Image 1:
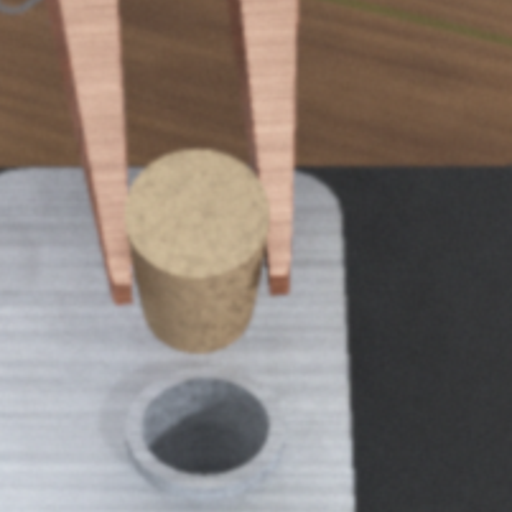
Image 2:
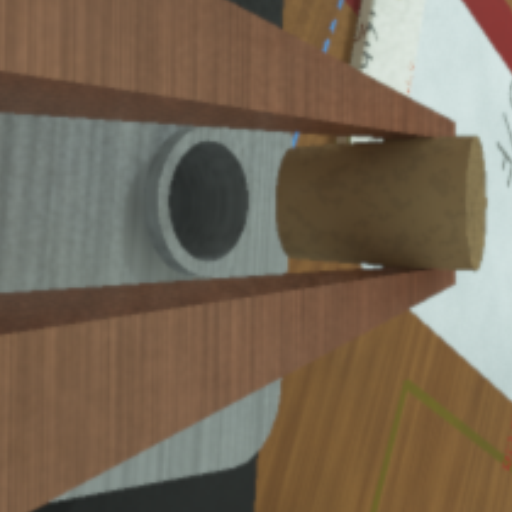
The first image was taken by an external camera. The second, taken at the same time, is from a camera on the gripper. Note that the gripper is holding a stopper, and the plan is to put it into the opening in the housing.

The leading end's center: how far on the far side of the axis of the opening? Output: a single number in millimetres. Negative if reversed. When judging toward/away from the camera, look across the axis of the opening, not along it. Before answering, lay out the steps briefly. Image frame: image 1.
Image 1: leading end at (197, 302), opening at (205, 425)
Image 2: leading end at (293, 202), opening at (210, 201)
Let g be the gap along the axis, d the offset away from image 1's camera, and s the offset to the right in image 1
s ≈ -0.4 mm
In image 1 it looks 15.7 mm out along the axis: 0.66 g + 0.75 d = 15.7
In image 2 it looks 10.5 mm out along the axis: 0.76 g - 0.65 d + 0.03 s = 10.5
Solving: g = 18.1 mm, d = 5.0 mm
So: 5.0

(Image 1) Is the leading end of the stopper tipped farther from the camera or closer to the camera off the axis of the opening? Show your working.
If it were straight, the stopper would be seen about 45° from end-on
It's seen about 26° from end-on
Its rear end leans 45 - 26 = 19° closer to the camera, so its leading end points farther from the camera
So: Farther

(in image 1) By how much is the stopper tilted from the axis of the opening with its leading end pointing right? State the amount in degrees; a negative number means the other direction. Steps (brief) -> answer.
Leading end at (197, 302)
20 mm back along its center line: (197, 228)
If it were straight, that would be at (194, 187)
The difference has a component of 1.9 px right
At about 8.33 px/mm, that's 1.9 / 8.33 = 0.2 mm
Its rear end leans asin(0.2 / 20) = 1° that way, so its leading end points left
So: -1
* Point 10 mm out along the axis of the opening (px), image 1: (203, 374)
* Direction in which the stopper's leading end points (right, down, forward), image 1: [0.04, 0.47, 0.88]
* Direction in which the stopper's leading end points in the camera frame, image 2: [-0.98, 0.01, 0.18]
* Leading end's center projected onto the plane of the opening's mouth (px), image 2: (186, 202)
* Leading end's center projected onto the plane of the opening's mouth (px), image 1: (201, 397)

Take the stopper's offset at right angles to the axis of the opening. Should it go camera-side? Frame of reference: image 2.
No.

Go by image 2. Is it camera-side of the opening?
Yes.
